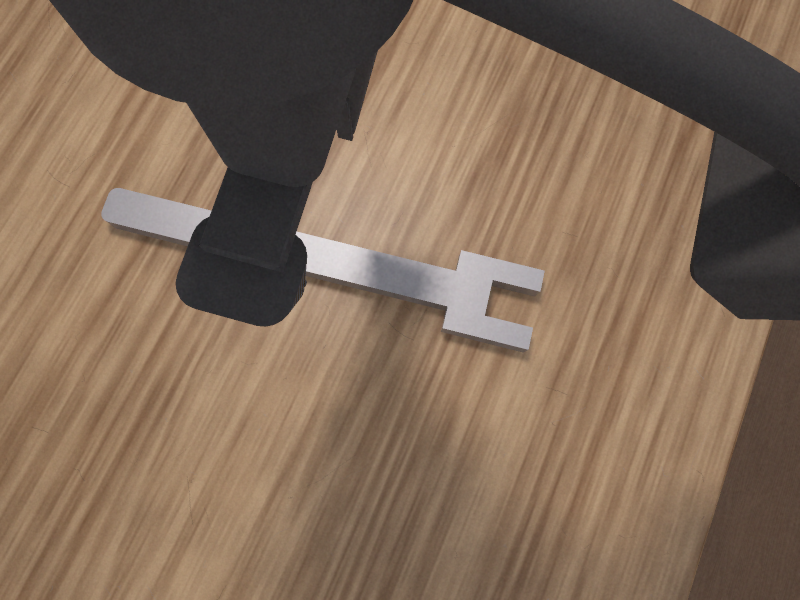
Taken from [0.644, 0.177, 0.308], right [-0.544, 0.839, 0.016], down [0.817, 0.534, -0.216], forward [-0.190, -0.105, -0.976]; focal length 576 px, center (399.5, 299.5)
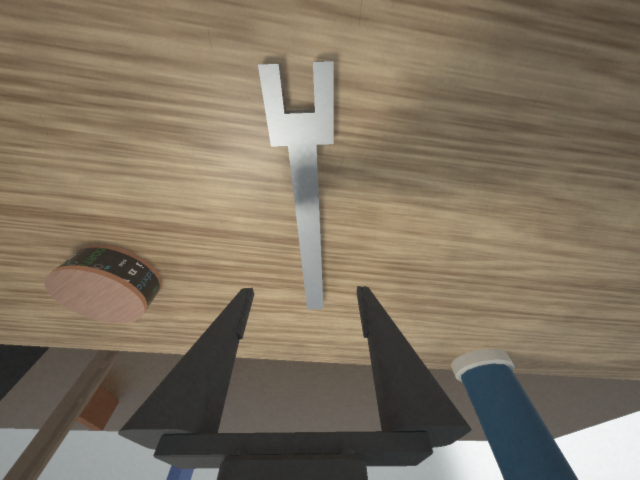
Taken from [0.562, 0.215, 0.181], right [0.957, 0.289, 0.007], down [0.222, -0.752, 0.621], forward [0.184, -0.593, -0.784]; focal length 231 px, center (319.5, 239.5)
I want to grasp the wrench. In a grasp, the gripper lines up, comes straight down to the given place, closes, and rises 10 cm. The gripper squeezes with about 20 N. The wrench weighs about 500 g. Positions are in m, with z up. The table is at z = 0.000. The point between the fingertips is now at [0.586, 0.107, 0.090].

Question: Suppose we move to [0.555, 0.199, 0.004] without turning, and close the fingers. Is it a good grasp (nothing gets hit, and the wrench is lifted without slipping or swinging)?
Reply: No.
